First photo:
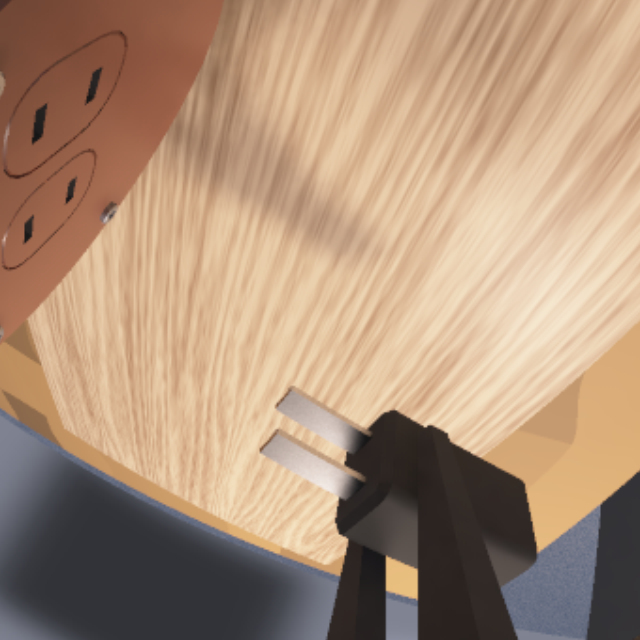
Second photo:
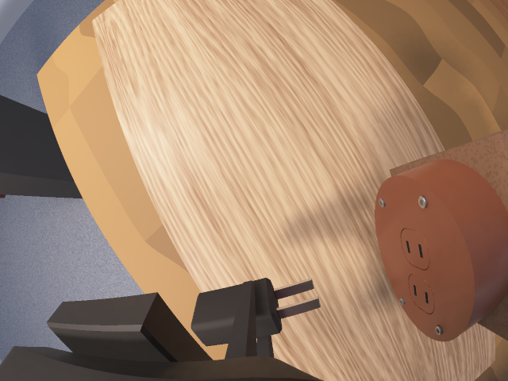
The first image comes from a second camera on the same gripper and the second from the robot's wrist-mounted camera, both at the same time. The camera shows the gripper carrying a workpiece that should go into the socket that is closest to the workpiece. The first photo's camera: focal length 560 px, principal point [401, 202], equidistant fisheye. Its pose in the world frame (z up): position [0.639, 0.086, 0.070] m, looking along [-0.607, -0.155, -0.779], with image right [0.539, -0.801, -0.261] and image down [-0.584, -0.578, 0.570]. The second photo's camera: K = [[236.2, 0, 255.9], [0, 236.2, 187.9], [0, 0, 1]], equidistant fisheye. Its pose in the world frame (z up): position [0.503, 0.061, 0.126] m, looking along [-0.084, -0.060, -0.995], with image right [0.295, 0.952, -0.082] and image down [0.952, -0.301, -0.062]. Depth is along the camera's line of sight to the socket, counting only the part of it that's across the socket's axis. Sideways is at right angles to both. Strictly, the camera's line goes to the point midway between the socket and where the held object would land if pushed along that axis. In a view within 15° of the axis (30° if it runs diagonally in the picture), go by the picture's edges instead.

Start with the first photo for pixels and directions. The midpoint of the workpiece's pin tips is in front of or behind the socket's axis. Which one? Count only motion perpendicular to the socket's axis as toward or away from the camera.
in front
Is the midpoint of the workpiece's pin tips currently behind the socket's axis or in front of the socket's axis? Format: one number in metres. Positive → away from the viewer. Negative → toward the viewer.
-0.002
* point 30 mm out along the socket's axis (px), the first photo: [173, 305]
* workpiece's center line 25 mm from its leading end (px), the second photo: [263, 307]
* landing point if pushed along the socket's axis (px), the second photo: [421, 248]
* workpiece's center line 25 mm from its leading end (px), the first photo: [387, 480]
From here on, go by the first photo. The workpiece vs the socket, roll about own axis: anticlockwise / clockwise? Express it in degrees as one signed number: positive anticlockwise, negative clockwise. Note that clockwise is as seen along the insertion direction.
-23
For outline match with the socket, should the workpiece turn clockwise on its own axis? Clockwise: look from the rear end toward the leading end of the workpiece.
no
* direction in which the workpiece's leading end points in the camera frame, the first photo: [-0.80, -0.58, -0.15]
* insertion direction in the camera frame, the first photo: [-0.80, -0.58, -0.15]
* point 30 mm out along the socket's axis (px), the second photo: [364, 270]
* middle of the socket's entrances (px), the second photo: [414, 248]
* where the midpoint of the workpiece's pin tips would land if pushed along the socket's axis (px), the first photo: [25, 236]
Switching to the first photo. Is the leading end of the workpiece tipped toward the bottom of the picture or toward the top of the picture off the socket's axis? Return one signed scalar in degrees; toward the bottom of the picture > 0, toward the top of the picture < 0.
0
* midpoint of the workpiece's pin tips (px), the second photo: [316, 292]
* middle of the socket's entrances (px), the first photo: [50, 209]
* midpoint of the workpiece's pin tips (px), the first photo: [275, 417]
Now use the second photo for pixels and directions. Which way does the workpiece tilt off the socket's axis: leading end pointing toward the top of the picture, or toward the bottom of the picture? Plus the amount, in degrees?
0°
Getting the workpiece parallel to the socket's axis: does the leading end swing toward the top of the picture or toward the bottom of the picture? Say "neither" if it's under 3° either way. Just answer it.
neither
